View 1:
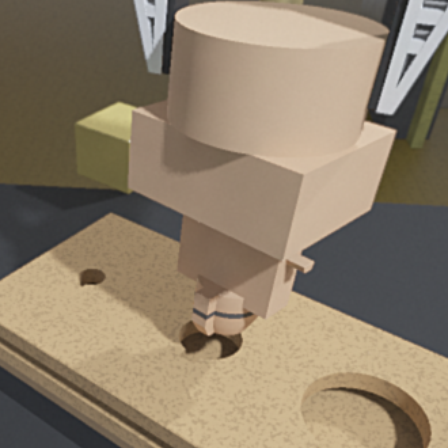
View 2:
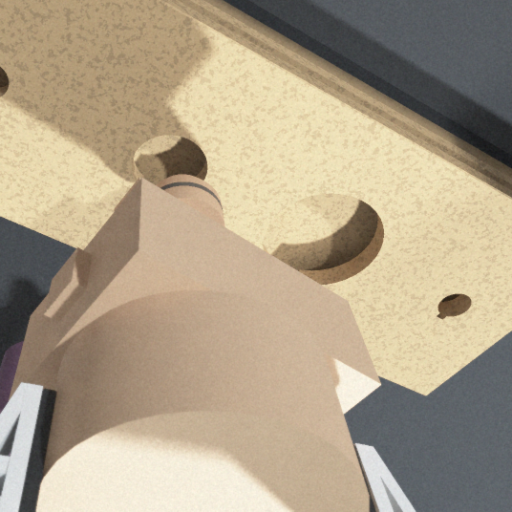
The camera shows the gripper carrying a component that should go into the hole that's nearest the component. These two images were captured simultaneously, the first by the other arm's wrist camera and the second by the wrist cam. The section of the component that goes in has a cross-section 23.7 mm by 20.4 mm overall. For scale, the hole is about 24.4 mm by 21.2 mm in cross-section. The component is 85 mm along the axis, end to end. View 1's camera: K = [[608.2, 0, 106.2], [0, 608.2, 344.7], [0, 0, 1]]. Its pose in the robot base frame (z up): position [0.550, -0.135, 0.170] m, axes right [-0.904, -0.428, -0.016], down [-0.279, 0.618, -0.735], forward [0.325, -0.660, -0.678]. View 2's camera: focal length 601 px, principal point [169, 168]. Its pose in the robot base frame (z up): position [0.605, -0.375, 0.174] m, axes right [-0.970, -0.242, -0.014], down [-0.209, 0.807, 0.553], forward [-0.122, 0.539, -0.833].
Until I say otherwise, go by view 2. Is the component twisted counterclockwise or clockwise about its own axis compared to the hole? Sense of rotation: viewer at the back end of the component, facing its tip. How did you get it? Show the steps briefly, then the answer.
Across its tip, its midline runs from [158, 185] to [204, 212]
Matched to the hole, that would run from [156, 187] to [206, 210]
So it's rolled about 6° clockwise
Final answer: Clockwise
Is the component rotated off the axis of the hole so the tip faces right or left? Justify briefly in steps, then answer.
Tip at [181, 199]
50 mm back along its center line: [190, 339]
If it were straight, that would be at [182, 351]
The difference has a component of 8.0 px right
At about 5.14 px/mm, that's 8.0 / 5.14 = 1.6 mm
Its back end leans asin(1.6 / 50) = 2° that way, so its tip points left
Final answer: Left
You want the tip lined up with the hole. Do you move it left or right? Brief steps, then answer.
Tip at [181, 199], hole at [169, 167]
Gap along the axis ≈ 10.6 mm
Pushed straight in, it lands at [181, 176]
Its miss has a component of 12.0 px right
Scale that way ≈ 3.59 px/mm
Offset = 12.0 / 3.59 = 3.3 mm
Final answer: Left
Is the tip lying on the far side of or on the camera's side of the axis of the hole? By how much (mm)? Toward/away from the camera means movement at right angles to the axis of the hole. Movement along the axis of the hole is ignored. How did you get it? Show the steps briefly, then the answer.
View 2: tip at [181, 199], hole at [169, 167]
View 1: tip at [223, 319], hole at [210, 337]
Let g be the gap along the axis, d the offset away from view 2's camera, and s the offset to the right in view 2
s ≈ 3.3 mm
In view 2 it looks 8.2 mm out along the axis: 0.55 g + 0.83 d - 0.02 s = 8.2
In view 1 it looks 6.1 mm out along the axis: 0.75 g - 0.66 d + 0.01 s = 6.1
Solving: g = 10.6 mm, d = 2.9 mm
Final answer: Far side, 2.9 mm
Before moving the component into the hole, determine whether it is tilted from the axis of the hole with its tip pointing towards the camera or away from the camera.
Away
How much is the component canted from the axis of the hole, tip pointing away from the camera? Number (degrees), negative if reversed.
4
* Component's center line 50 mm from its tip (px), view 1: [252, 168]
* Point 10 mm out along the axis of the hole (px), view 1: [213, 314]
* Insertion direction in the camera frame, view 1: [0.02, 0.74, 0.68]
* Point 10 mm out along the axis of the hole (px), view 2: [169, 188]
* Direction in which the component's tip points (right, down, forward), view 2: [-0.02, -0.50, 0.87]
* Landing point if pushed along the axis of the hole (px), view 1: [220, 344]
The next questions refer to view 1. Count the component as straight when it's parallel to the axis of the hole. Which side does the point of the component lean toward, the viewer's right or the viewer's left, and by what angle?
The viewer's left, 2°
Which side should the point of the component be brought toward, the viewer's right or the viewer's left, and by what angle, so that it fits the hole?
The viewer's right, 2°
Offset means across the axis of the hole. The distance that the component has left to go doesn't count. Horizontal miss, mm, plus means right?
3.4 mm
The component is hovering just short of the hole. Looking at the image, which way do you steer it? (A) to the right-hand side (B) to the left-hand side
B
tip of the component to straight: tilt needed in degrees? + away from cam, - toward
+4°
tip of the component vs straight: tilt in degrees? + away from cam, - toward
-4°
